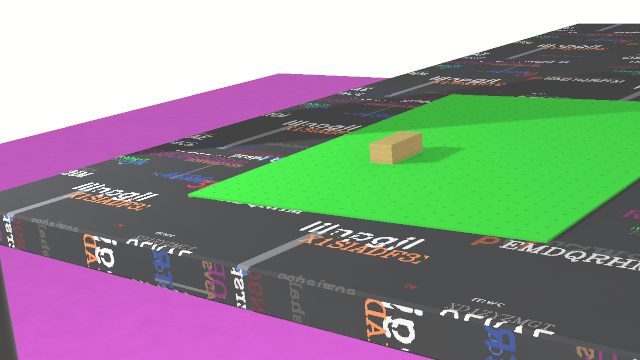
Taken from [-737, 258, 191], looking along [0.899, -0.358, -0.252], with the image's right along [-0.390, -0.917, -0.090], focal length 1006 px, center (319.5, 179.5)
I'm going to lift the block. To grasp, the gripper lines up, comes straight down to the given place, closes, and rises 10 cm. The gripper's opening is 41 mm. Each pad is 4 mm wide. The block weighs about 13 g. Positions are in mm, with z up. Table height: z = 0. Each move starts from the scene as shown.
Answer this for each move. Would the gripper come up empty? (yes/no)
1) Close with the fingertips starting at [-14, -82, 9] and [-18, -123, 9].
yes
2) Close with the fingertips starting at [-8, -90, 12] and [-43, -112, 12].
no
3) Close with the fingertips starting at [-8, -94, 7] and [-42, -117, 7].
no
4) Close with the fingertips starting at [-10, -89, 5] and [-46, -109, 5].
no
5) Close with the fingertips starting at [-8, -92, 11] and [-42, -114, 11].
no
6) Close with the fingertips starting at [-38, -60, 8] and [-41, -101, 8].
yes
